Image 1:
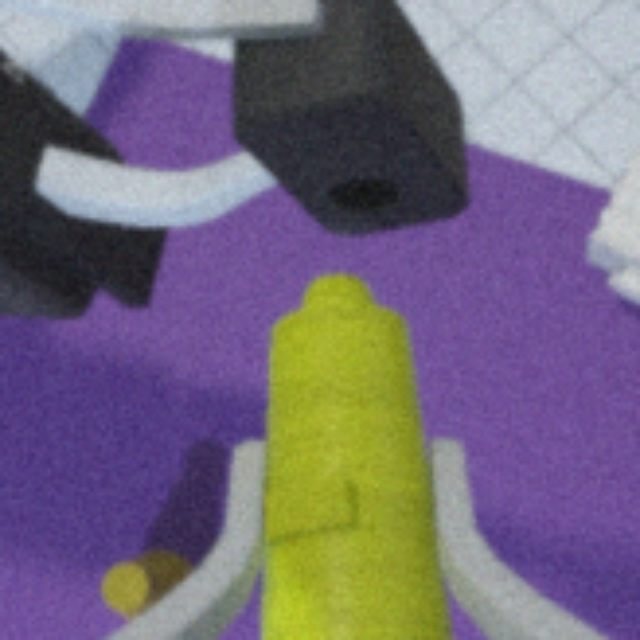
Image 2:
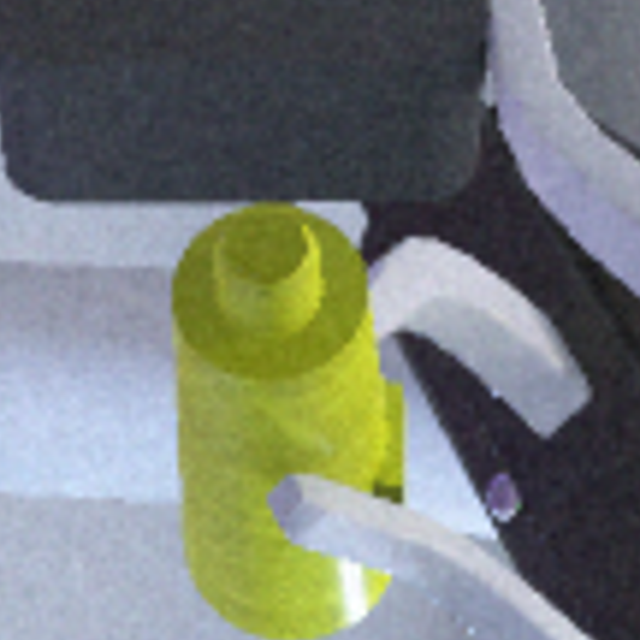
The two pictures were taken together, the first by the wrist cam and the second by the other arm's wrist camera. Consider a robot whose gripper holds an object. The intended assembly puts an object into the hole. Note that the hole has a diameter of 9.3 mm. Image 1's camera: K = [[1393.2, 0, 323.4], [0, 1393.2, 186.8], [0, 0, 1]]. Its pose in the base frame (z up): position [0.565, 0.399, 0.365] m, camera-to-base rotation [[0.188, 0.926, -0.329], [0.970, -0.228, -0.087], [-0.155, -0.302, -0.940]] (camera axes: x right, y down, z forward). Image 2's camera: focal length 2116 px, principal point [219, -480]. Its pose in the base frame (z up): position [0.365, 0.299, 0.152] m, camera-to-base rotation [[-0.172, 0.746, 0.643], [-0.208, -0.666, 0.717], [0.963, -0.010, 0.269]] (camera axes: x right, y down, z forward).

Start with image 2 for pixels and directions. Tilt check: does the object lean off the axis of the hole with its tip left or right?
left
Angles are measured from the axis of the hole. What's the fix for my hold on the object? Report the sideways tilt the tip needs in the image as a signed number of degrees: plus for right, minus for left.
3°
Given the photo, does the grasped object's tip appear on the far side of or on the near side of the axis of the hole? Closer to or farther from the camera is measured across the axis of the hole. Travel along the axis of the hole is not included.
near side
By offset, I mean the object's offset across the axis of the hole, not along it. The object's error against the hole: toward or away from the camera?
Toward
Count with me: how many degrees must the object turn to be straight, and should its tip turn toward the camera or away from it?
3 degrees, away from the camera.
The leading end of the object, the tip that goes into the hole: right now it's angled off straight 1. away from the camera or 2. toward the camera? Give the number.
2
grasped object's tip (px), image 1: [337, 287]
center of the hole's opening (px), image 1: [364, 196]
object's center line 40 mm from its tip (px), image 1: [355, 619]
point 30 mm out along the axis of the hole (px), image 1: [372, 416]
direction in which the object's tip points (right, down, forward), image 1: [-0.05, -0.86, 0.52]
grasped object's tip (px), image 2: [265, 246]
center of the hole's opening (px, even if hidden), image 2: [161, 109]
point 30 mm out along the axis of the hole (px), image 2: [169, 340]
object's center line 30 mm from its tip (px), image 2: [283, 439]
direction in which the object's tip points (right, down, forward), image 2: [-0.07, -0.79, -0.61]
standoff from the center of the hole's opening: 15.9 mm
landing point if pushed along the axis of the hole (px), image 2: [266, 118]
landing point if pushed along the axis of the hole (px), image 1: [333, 171]
